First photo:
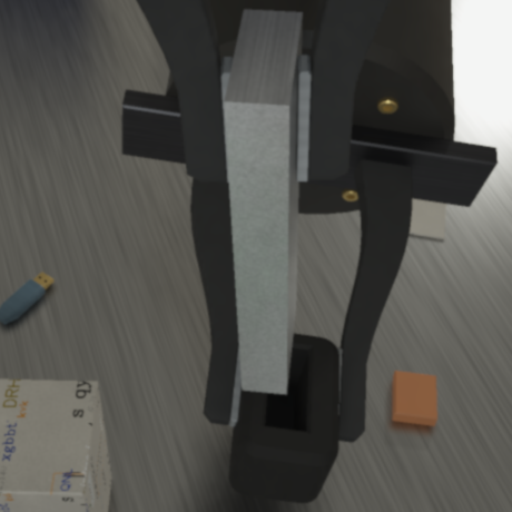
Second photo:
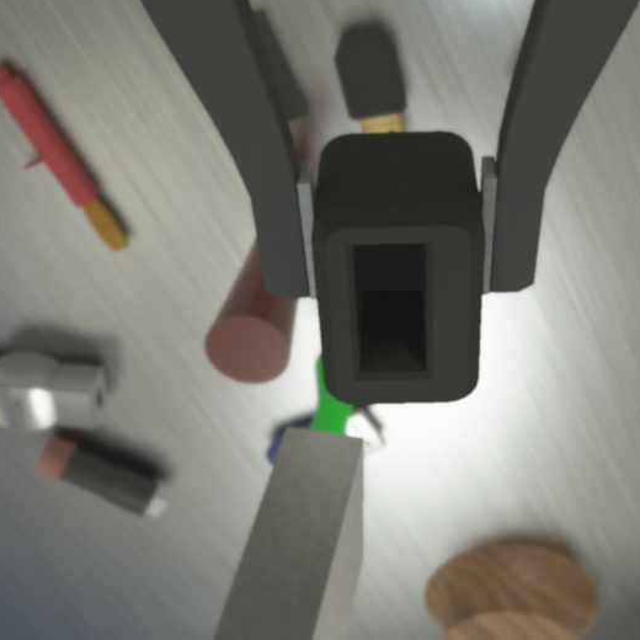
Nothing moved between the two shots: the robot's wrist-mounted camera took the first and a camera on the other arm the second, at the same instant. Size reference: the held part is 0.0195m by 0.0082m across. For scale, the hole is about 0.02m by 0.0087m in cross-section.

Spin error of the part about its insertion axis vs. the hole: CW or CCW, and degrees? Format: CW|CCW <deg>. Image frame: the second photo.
CW 3
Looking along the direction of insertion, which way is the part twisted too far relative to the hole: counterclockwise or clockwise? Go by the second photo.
clockwise
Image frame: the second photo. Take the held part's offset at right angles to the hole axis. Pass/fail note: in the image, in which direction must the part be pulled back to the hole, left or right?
Right
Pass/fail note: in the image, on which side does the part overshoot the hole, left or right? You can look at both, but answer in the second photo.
Left
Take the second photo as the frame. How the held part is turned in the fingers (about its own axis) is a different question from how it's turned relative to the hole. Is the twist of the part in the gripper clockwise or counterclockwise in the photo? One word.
clockwise
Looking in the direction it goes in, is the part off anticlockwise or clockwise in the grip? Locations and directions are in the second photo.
clockwise
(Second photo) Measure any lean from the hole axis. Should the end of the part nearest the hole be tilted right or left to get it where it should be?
left
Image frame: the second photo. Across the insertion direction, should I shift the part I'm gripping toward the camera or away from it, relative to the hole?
I should shift it toward the camera.
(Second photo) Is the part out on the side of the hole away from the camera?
Yes
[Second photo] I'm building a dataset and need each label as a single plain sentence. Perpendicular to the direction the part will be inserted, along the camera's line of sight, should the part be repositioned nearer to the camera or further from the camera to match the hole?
It should be repositioned nearer to the camera.
